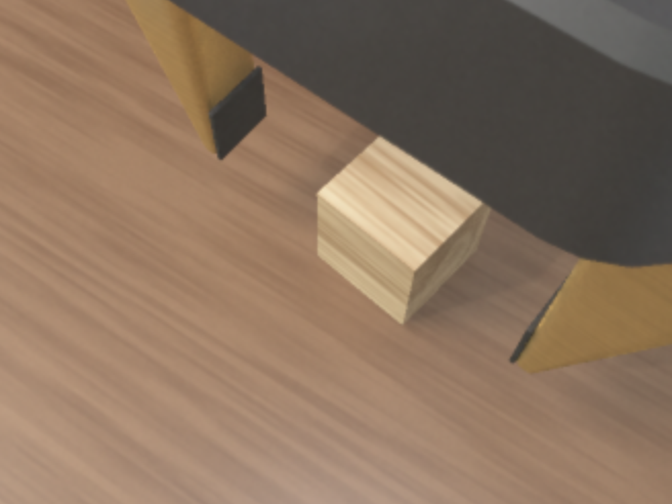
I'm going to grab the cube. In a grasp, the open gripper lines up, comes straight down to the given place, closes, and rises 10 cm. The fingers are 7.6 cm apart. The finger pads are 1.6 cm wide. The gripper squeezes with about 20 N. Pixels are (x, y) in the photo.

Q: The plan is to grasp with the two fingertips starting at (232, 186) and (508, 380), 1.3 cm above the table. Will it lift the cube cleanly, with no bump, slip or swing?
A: Yes
